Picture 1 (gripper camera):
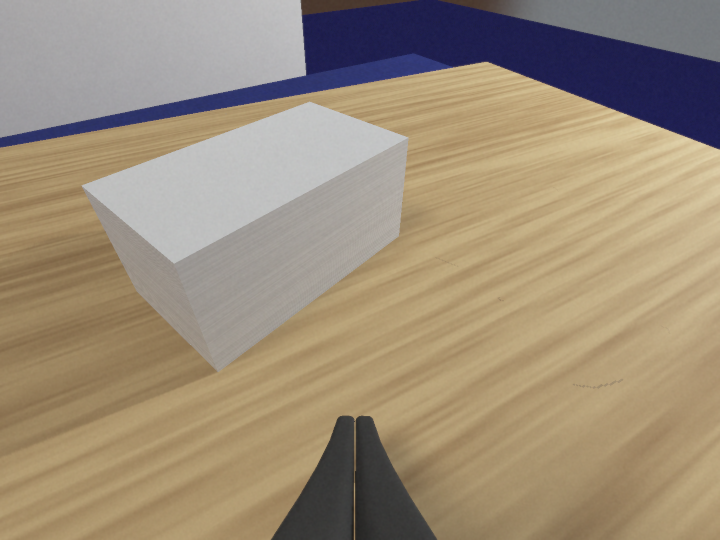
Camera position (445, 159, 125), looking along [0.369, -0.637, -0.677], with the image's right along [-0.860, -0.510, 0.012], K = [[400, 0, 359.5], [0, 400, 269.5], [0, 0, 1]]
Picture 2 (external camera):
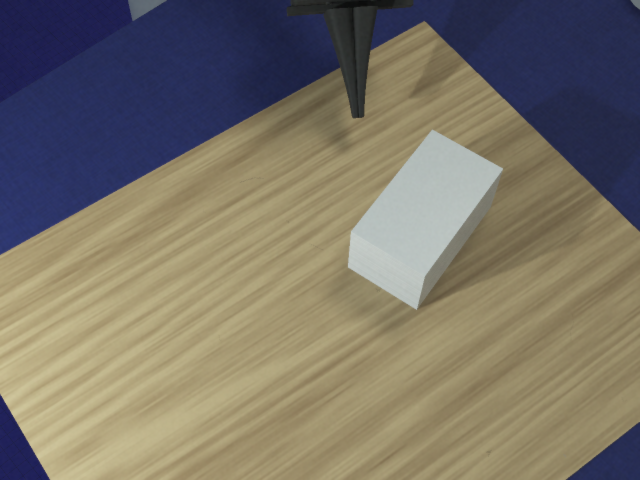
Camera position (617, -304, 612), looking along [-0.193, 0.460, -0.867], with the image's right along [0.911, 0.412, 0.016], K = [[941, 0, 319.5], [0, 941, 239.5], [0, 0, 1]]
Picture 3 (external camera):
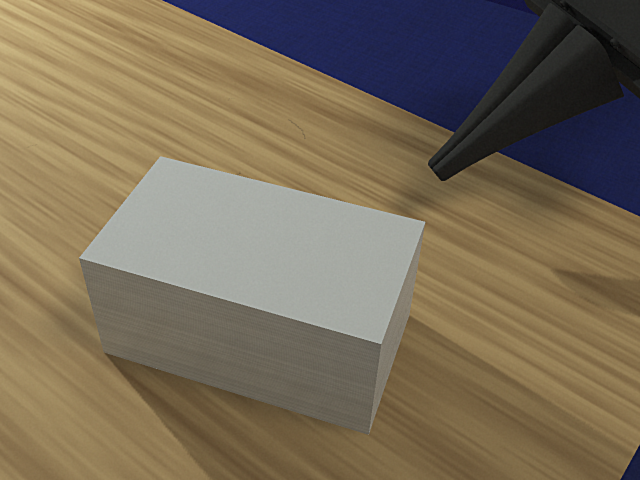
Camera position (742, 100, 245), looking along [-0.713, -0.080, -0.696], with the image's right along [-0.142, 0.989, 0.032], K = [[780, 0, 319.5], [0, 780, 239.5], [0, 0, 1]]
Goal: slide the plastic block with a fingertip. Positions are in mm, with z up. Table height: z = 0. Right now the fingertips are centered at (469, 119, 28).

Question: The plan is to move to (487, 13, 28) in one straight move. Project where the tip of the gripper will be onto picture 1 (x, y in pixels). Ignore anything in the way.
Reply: (444, 207)

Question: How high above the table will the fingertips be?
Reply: 28 mm

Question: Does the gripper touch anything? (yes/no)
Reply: no

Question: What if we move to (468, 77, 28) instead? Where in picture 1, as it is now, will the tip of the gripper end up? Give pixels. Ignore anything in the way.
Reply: (425, 322)

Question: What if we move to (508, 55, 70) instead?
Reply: (354, 138)
